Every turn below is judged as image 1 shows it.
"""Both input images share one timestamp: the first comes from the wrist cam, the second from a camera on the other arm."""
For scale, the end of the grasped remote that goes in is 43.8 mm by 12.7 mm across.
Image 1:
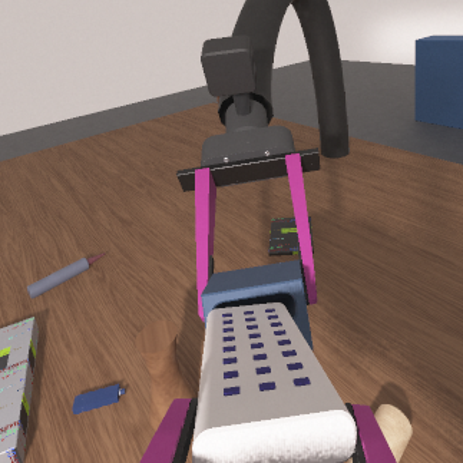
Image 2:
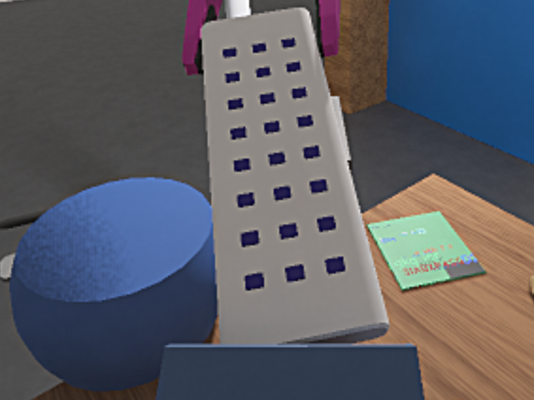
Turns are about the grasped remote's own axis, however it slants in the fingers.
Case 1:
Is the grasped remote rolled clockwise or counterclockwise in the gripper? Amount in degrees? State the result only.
6° counterclockwise
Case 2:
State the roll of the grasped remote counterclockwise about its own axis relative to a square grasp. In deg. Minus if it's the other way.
6
